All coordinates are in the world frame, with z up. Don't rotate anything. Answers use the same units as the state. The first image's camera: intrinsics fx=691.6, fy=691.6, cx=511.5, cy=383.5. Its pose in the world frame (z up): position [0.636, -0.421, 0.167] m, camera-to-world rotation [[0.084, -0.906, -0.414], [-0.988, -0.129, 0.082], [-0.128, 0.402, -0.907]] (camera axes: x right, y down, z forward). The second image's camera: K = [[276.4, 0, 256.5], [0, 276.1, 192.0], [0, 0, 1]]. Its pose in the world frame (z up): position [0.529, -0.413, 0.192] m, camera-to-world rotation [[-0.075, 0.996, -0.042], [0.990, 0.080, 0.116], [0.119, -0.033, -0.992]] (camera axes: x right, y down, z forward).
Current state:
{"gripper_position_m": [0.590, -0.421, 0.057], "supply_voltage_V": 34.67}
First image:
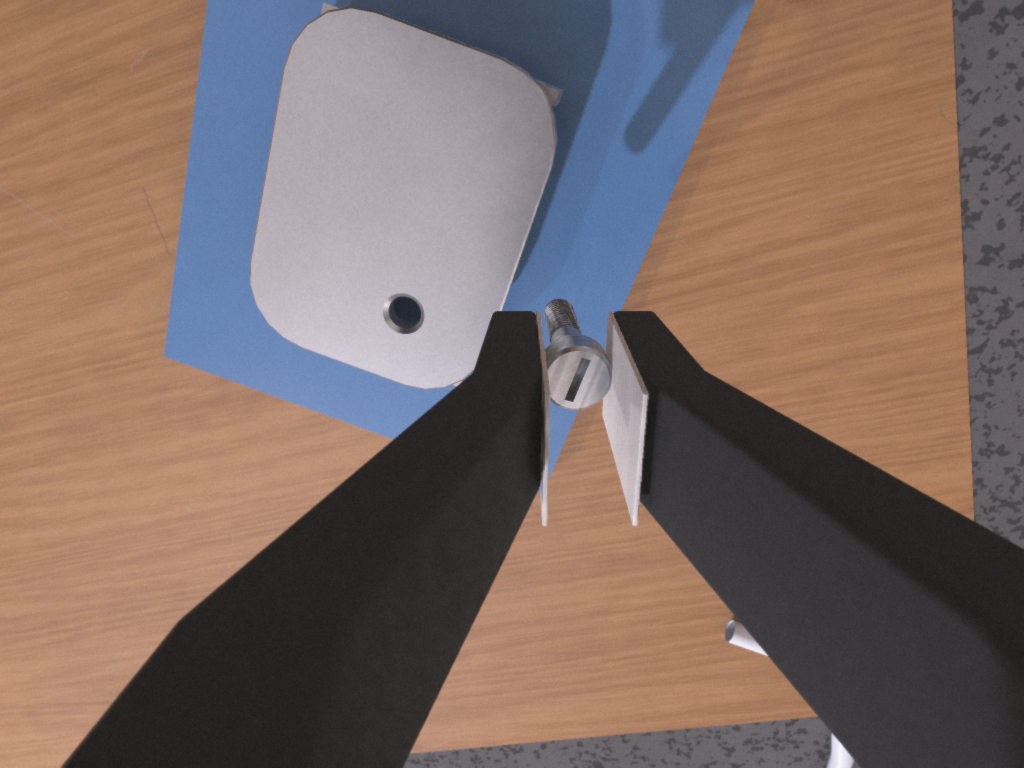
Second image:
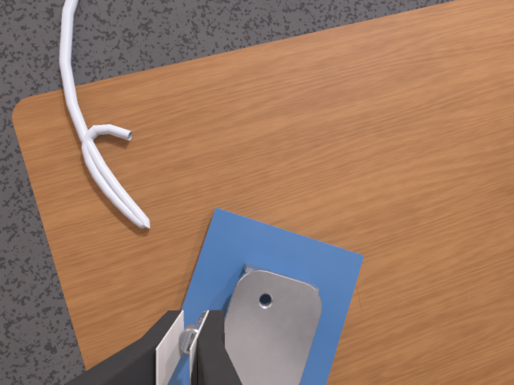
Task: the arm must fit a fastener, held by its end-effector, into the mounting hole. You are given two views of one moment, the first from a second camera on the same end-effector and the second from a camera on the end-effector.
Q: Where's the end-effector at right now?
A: [0.590, -0.421, 0.057]
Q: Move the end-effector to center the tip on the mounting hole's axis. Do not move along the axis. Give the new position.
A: [0.583, -0.387, 0.057]
